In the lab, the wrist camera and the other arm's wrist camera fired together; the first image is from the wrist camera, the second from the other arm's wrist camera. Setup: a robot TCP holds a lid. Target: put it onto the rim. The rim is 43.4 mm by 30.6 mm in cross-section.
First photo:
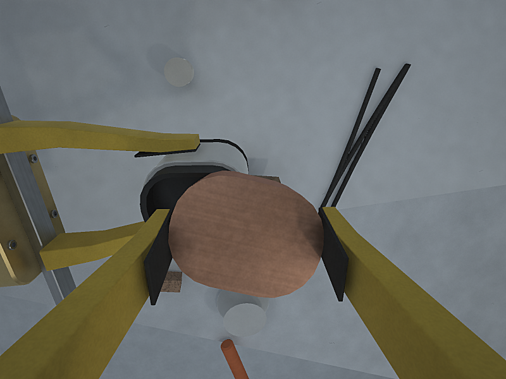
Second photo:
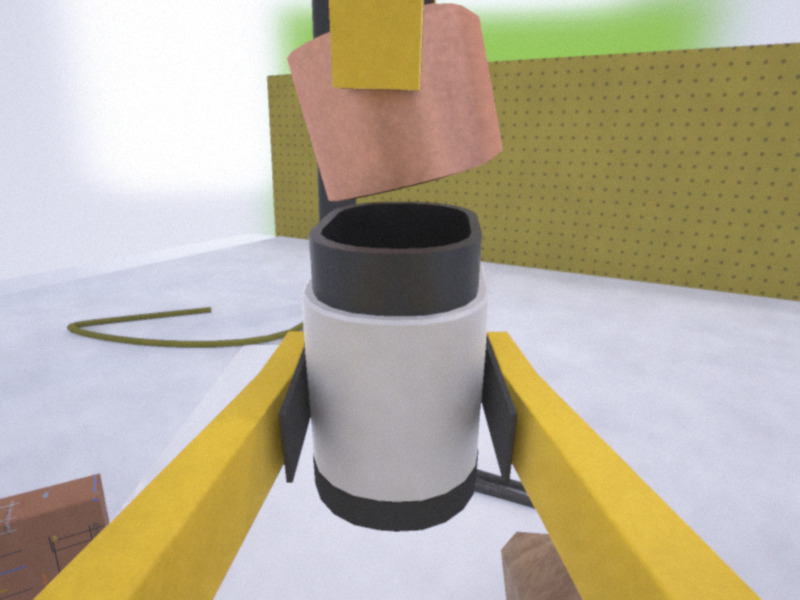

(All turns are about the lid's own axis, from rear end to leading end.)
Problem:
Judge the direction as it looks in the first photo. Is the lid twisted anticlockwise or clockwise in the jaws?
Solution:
Clockwise
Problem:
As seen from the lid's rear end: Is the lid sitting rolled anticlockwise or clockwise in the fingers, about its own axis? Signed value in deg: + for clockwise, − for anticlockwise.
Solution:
+14
